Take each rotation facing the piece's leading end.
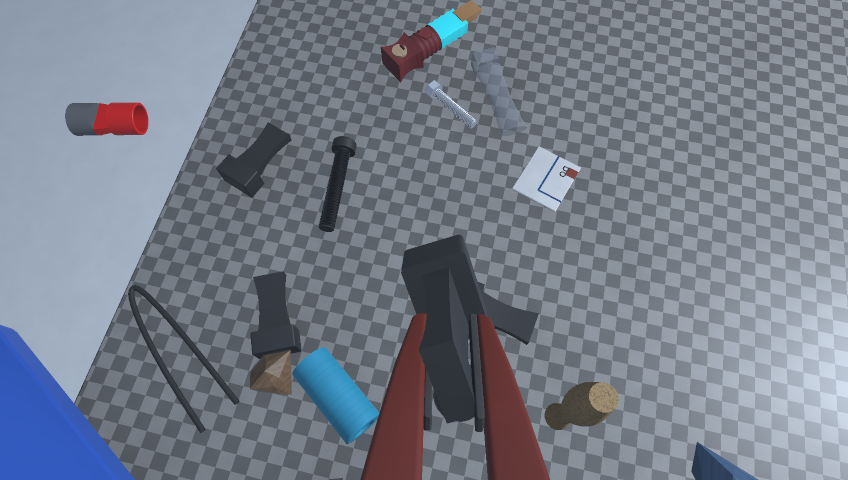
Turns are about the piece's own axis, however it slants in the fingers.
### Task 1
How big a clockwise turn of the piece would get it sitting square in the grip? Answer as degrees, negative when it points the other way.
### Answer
-19.1
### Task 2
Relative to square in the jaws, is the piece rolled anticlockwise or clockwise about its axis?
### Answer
Clockwise
